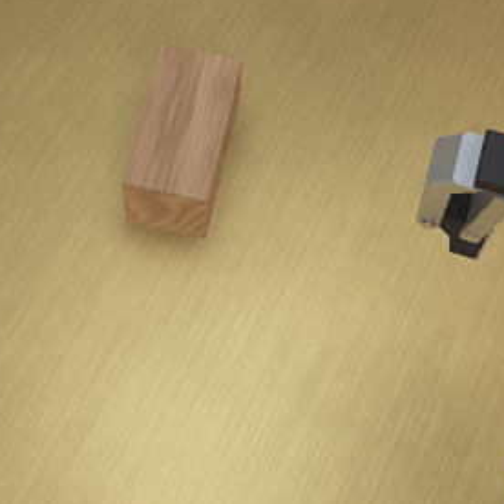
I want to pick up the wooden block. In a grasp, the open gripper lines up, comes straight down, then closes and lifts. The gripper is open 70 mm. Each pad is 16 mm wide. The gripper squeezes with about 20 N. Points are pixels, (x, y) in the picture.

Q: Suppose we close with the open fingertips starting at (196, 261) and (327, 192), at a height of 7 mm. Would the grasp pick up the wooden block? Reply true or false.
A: false
